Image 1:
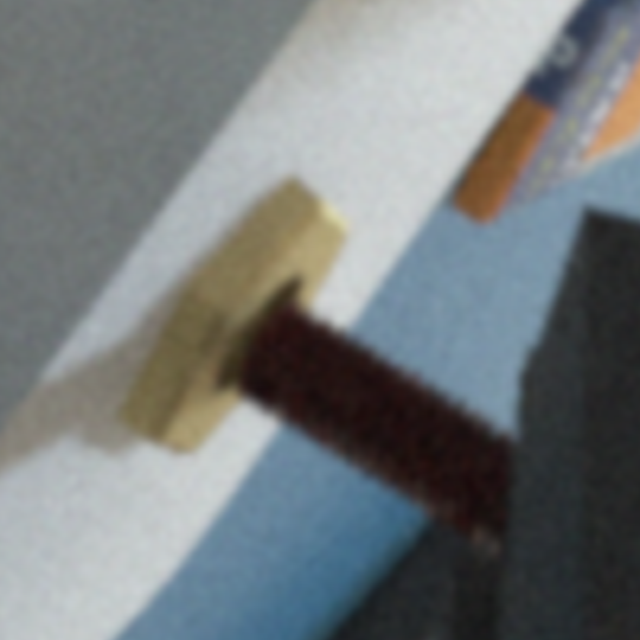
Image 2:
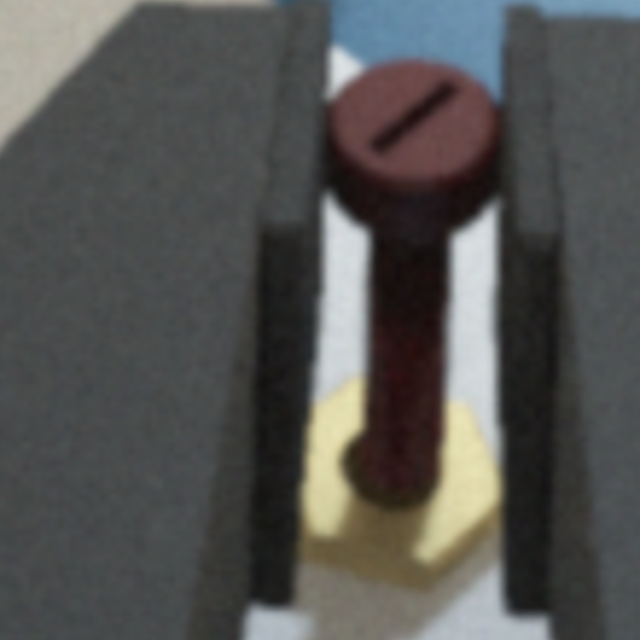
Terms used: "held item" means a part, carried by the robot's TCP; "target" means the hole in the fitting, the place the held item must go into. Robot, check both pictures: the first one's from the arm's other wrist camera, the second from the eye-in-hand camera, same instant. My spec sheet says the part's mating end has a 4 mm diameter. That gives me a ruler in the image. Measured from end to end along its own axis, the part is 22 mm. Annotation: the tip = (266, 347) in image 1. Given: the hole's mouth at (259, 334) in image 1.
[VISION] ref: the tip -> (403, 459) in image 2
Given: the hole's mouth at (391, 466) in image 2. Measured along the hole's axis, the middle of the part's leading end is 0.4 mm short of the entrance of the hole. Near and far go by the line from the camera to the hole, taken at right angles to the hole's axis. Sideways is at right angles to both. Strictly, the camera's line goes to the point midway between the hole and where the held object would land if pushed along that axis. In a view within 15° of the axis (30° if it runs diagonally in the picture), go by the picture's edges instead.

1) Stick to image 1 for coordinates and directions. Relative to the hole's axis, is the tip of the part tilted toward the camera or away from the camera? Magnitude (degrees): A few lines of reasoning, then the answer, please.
If it were straight, the part would be seen about 77° from end-on
It's seen about 72° from end-on
Its rear end leans 77 - 72 = 5° toward the camera, so its tip points away from the camera
Answer: away, 5°
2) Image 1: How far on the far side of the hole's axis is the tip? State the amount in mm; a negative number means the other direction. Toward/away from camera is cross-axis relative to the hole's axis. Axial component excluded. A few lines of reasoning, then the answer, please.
Image 1: tip at (266, 347), hole at (259, 334)
Image 2: tip at (403, 459), hole at (391, 466)
Let g be the gap along the axis, d the offset away from image 1's camera, and s the offset downward in image 1
s ≈ 0.2 mm
In image 1 it looks 0.5 mm out along the axis: 0.97 g + 0.23 d = 0.5
In image 2 it looks 0.4 mm across the axis (right is positive): 0.54 d + 0.84 s = 0.4
Solving: g = 0.4 mm, d = 0.4 mm
Answer: 0.4
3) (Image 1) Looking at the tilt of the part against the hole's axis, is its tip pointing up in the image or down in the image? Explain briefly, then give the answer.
Tip at (266, 347)
10 mm back along its center line: (501, 492)
If it were straight, that would be at (492, 515)
The difference has a component of 23.2 px up in the image
At about 30.28 px/mm, that's 23.2 / 30.28 = 0.8 mm
Its rear end leans asin(0.8 / 10) = 5° that way, so its tip points down in the image
Answer: down
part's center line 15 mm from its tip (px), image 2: (410, 237)
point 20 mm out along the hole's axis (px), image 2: (455, 163)
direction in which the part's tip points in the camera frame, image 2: [-0.02, 0.82, 0.58]
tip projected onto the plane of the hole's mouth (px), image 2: (402, 464)
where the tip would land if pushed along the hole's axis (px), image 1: (258, 341)
